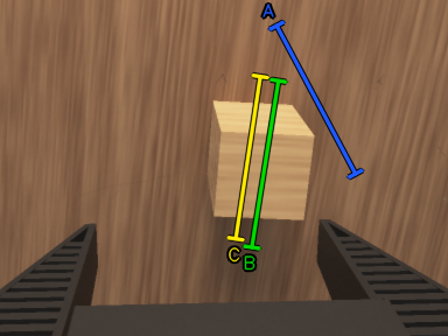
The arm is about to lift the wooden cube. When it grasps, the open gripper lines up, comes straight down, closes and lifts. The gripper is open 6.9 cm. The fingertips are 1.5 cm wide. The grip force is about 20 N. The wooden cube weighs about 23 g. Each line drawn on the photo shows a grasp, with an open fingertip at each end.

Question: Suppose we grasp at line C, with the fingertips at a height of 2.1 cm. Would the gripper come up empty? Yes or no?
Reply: No
